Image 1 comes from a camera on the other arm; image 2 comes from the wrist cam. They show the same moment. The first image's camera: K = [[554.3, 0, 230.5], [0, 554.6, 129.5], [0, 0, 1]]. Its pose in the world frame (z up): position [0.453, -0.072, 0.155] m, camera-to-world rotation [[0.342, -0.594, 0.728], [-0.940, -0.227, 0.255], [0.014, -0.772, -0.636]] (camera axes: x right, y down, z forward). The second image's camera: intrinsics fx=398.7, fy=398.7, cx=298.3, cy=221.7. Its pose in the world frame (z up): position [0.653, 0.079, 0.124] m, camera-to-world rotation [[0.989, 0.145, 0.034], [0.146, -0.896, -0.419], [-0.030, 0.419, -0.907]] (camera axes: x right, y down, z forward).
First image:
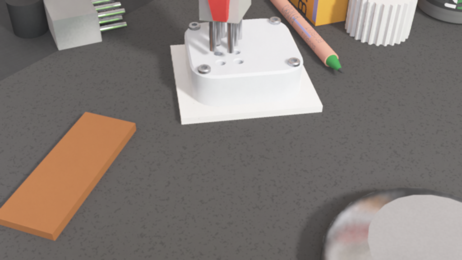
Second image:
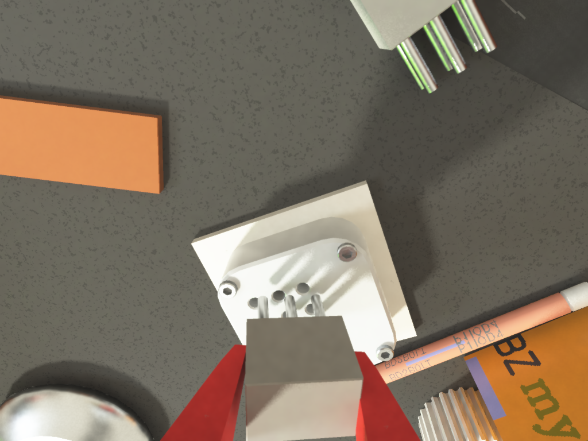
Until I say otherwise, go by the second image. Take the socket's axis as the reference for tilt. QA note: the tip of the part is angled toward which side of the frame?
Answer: Left
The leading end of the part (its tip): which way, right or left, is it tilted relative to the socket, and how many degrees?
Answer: Left, 7.6°
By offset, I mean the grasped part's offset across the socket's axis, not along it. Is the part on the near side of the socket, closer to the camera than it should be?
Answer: Yes
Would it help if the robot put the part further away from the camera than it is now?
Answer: Yes
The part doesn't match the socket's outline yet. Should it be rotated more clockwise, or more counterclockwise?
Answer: It should be rotated more counterclockwise.
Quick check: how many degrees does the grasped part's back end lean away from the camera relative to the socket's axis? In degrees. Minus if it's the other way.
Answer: -3.0
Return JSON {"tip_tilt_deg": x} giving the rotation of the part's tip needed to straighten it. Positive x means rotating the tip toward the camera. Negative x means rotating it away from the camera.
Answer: {"tip_tilt_deg": 3.0}
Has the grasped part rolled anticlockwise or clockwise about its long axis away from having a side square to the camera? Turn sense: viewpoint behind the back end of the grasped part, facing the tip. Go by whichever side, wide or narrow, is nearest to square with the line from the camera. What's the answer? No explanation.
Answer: Clockwise
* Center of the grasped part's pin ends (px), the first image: (226, 44)
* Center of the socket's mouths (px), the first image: (226, 52)
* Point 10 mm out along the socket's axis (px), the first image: (227, 32)
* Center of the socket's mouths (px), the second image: (283, 306)
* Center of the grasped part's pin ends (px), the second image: (289, 310)
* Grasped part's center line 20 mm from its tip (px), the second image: (295, 355)
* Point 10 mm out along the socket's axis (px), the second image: (281, 327)
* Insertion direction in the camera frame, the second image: [0.03, -0.42, 0.91]
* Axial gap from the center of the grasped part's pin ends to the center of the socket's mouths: 3.0 mm
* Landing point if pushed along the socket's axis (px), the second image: (289, 304)
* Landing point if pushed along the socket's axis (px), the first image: (226, 50)
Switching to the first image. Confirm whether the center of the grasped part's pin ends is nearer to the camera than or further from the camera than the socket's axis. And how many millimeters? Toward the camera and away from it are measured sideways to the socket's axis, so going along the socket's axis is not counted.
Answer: 2.0 mm further
